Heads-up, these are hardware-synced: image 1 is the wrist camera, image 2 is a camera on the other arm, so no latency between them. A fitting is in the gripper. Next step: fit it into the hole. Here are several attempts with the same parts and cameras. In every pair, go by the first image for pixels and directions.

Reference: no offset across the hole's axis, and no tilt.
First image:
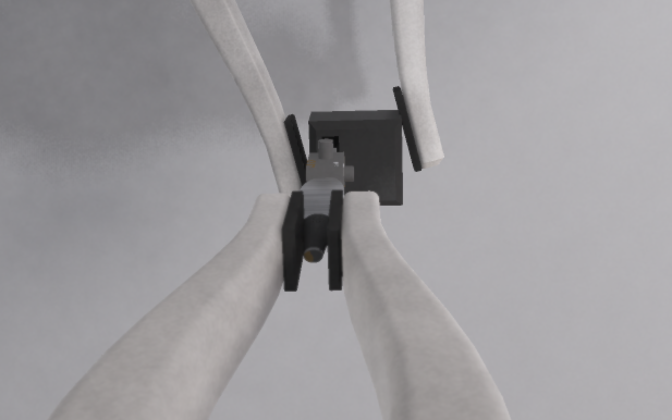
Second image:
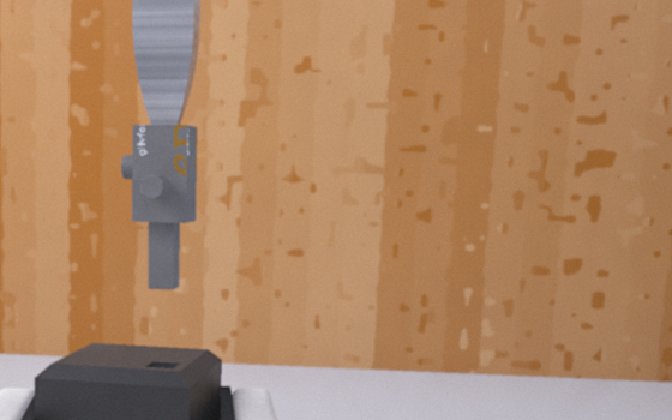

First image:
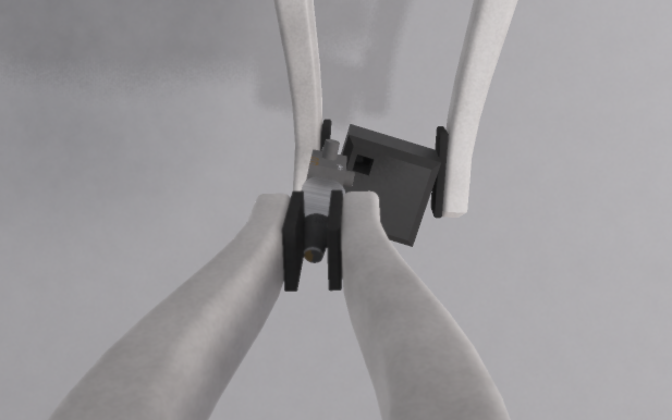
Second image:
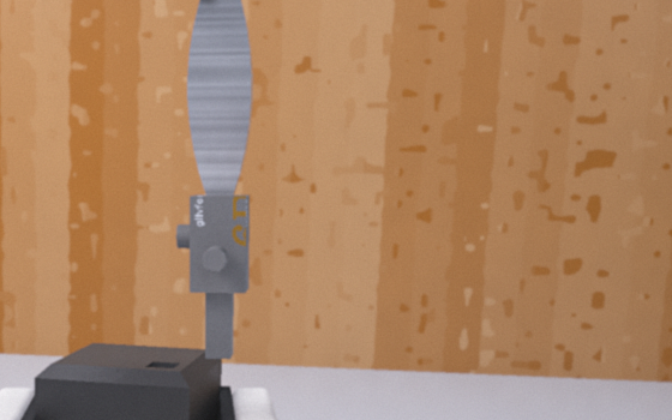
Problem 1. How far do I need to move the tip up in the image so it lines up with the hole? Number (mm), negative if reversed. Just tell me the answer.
-3.1

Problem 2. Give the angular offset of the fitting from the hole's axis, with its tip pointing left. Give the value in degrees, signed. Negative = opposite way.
+1

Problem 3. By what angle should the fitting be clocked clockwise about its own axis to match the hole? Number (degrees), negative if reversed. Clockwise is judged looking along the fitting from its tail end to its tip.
+5

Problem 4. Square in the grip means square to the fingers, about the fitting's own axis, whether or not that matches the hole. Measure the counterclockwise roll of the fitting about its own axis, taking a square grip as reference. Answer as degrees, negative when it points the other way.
-13
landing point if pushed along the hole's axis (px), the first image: (329, 153)
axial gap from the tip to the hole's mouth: 2.1 mm

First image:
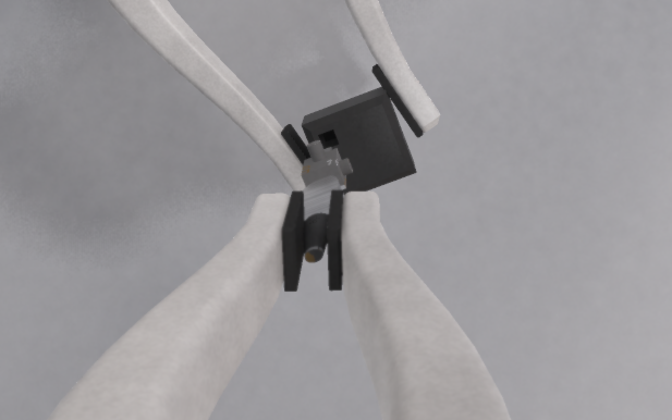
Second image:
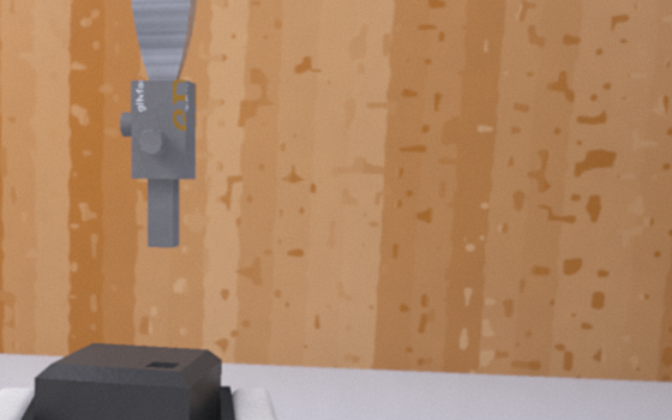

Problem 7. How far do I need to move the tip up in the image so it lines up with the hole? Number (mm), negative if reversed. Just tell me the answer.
+0.1

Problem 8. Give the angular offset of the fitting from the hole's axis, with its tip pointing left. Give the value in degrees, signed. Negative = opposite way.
0

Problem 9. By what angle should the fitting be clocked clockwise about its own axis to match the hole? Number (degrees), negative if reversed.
0

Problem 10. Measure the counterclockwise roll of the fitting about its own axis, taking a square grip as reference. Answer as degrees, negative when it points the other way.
+20
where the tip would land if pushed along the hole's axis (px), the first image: (329, 140)
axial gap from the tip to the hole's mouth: 19.6 mm

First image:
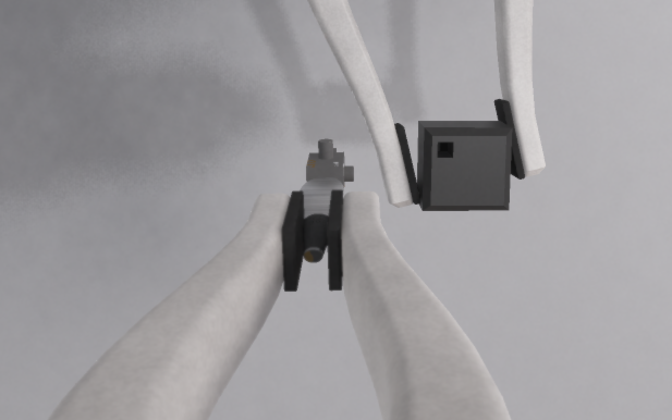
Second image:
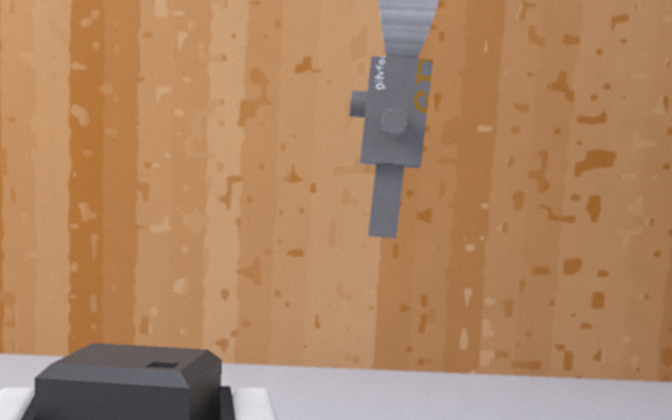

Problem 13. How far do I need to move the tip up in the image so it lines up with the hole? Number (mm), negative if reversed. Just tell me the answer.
-2.9

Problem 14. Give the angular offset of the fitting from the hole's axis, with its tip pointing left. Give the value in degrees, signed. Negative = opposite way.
-3

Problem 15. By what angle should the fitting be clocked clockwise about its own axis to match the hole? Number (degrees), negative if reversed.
+2

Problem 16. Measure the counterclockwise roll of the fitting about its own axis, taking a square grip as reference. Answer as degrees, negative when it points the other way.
0
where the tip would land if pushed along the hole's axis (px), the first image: (327, 141)
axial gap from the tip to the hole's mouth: 22.3 mm

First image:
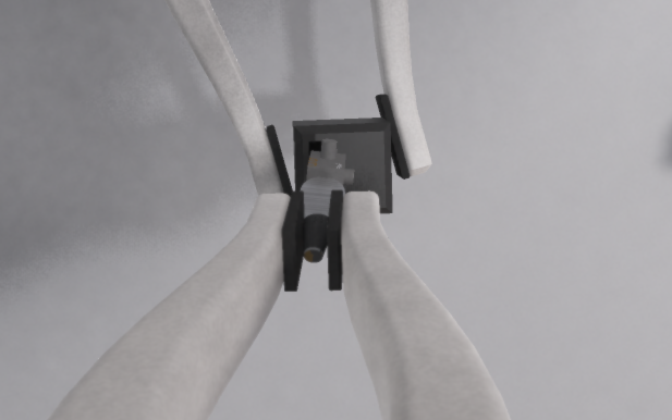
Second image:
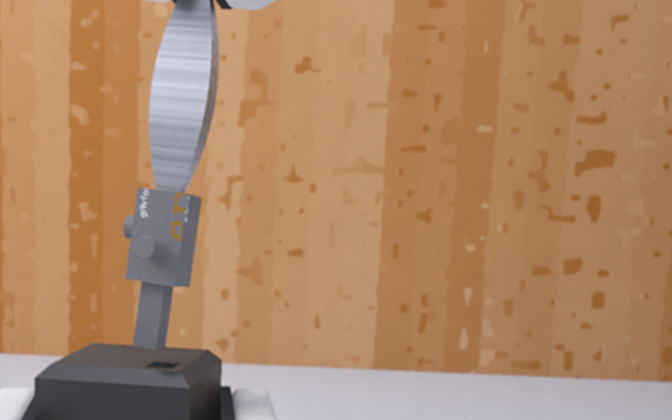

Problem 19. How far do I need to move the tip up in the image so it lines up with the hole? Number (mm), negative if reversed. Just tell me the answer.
+1.3

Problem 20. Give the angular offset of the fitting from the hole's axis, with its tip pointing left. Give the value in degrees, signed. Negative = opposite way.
-6

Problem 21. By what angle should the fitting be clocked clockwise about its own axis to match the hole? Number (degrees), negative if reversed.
-7

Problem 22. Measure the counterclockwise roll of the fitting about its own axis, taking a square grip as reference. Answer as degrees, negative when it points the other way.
-7
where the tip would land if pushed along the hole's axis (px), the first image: (328, 154)
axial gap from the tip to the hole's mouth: 2.6 mm

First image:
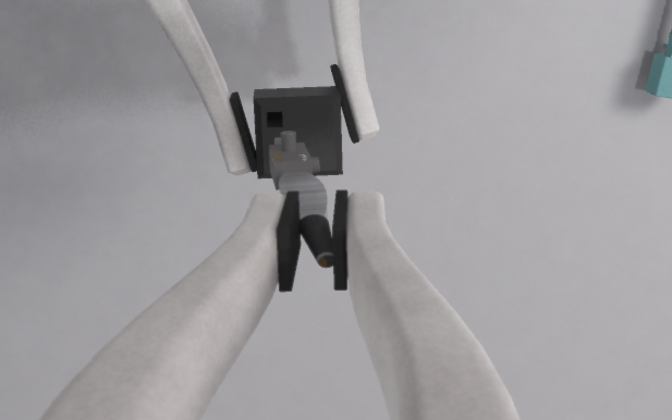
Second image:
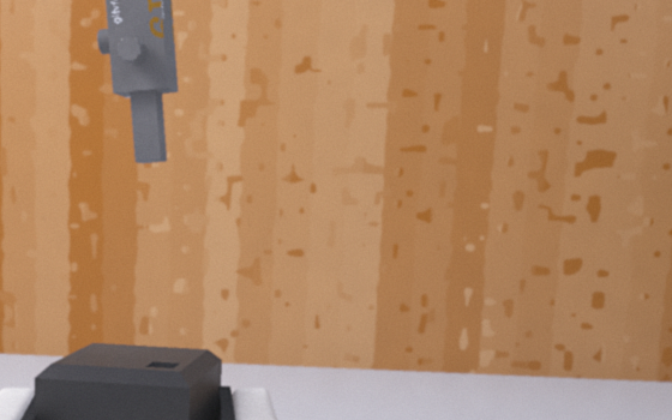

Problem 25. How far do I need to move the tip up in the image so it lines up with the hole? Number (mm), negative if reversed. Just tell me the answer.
-0.7

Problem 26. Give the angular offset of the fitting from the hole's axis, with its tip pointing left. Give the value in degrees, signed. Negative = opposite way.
+6

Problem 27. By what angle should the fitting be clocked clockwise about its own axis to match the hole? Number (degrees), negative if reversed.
0

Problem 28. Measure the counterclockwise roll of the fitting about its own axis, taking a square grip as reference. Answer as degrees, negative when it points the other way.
0
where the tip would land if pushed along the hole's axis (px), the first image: (281, 117)
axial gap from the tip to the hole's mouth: 33.2 mm
